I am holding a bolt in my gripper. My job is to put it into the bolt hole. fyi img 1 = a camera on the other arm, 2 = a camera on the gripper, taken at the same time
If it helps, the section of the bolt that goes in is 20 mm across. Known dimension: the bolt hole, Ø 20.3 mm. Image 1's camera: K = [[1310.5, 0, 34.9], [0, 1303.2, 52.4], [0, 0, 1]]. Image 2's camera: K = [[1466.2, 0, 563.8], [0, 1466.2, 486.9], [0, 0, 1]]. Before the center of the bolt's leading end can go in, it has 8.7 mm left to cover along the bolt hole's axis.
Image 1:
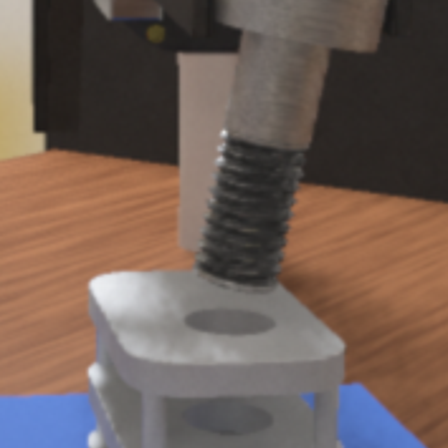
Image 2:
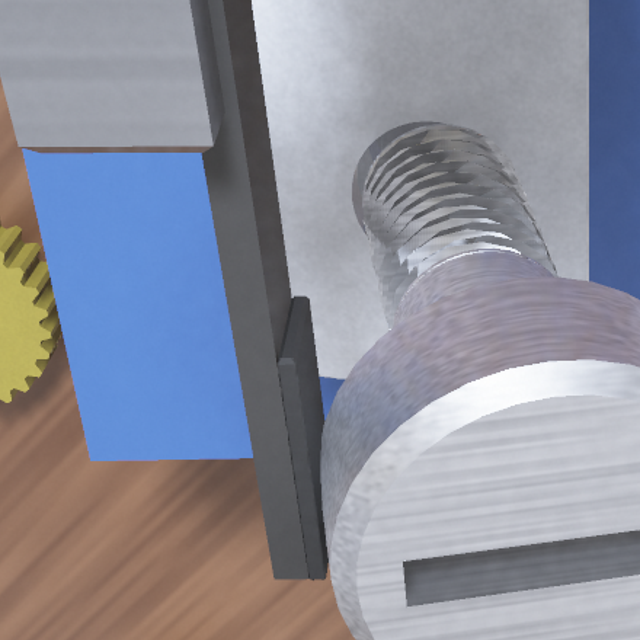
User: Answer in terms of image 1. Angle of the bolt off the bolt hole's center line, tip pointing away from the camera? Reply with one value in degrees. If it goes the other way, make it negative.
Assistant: 1
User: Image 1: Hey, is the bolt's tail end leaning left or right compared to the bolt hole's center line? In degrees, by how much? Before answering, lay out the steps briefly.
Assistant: Tip at (234, 279)
50 mm back along its center line: (281, 64)
If it were straight, that would be at (237, 59)
The difference has a component of 44.1 px right
At about 4.59 px/mm, that's 44.1 / 4.59 = 9.6 mm
Its tail end leans asin(9.6 / 50) = 11° that way, so its tip points left
=> Right, 11°
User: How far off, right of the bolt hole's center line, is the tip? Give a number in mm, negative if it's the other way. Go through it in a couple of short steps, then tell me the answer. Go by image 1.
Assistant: Tip at (234, 279), bolt hole at (229, 321)
Gap along the axis ≈ 8.7 mm
Pushed straight in, it lands at (233, 316)
Its miss has a component of 4.3 px right
Scale that way ≈ 4.51 px/mm
Offset = 4.3 / 4.51 = 1.0 mm
=> 1.0
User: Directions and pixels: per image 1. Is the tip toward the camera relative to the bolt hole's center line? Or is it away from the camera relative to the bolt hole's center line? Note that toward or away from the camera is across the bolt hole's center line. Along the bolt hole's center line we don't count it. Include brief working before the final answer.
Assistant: Image 1: tip at (234, 279), bolt hole at (229, 321)
Image 2: tip at (439, 195), bolt hole at (429, 196)
Let g be the gap along the axis, d the offset away from image 1's camera, and s the offset to the right in image 1
s ≈ 1.0 mm
In image 1 it looks 9.5 mm out along the axis: 0.96 g + 0.29 d = 9.5
In image 2 it looks -0.3 mm out along the axis: 0.38 g - 0.92 d + 0.06 s = -0.3
Solving: g = 8.7 mm, d = 4.0 mm
=> Away
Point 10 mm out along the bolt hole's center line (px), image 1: (229, 277)
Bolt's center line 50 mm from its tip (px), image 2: (509, 415)
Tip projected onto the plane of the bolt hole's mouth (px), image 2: (443, 170)
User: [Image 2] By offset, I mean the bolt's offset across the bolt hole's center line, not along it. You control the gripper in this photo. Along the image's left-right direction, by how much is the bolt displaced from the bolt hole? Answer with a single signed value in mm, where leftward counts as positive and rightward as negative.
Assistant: -1.2 mm
